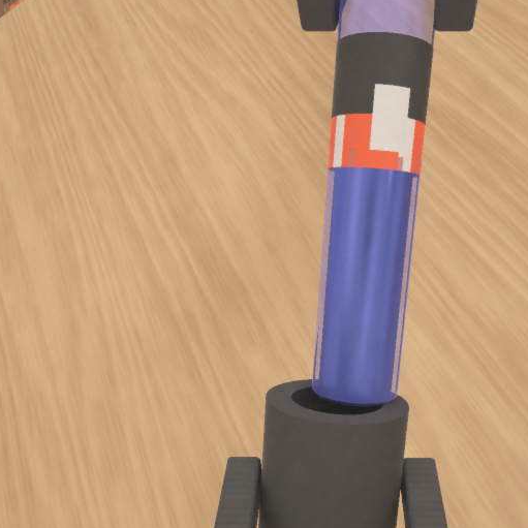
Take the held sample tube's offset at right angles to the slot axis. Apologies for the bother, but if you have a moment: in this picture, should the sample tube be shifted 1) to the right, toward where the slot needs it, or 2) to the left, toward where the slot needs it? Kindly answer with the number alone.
2
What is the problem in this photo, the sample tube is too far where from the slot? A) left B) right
B
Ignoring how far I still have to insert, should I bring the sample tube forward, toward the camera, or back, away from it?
I should bring it forward.
